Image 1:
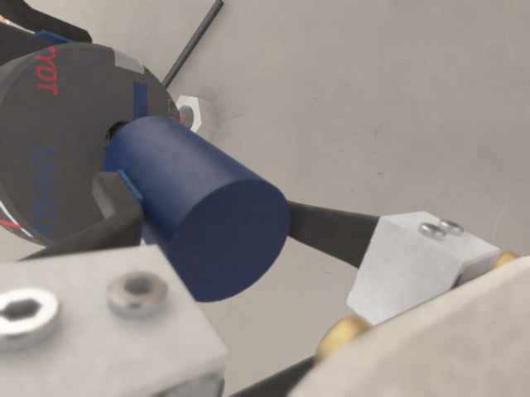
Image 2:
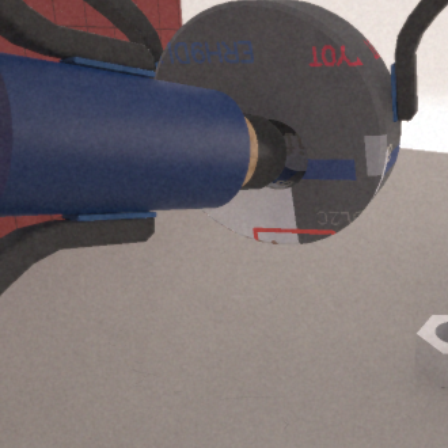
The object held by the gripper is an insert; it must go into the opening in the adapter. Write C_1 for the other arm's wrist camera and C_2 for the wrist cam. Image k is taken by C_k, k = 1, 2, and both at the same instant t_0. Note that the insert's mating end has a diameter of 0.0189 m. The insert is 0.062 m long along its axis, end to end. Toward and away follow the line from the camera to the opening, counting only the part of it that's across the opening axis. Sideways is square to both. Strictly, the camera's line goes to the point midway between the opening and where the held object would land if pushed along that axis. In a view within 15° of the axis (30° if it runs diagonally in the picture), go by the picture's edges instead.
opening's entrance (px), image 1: [131, 149]
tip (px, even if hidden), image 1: [137, 145]
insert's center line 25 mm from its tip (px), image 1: [165, 173]
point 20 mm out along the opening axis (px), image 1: [171, 148]
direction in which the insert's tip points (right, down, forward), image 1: [-0.58, -0.42, 0.70]
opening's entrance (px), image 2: [273, 155]
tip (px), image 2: [265, 153]
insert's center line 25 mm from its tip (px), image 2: [178, 147]
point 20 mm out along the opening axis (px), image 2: [236, 178]
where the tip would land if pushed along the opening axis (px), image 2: [275, 147]
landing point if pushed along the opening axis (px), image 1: [125, 145]
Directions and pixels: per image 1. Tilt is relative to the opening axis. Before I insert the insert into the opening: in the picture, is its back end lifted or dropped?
Dropped
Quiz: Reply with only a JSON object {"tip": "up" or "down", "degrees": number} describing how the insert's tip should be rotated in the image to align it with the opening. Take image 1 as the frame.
{"tip": "down", "degrees": 19}
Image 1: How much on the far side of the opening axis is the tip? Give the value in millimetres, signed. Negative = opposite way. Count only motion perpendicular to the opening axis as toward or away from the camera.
-2.2
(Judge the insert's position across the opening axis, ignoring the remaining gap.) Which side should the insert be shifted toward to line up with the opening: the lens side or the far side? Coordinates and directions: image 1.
the far side
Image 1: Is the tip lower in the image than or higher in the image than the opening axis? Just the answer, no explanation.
higher
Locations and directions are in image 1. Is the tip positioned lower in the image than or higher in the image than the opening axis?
higher
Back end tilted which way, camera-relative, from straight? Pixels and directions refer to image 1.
Toward the camera.
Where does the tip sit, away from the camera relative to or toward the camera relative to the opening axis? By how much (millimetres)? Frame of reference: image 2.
2.1 mm toward
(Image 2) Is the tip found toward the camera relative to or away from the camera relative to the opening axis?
toward
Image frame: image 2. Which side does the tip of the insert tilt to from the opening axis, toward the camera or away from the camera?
toward
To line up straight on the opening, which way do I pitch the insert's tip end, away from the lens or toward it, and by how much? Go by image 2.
Away from the lens, 10°
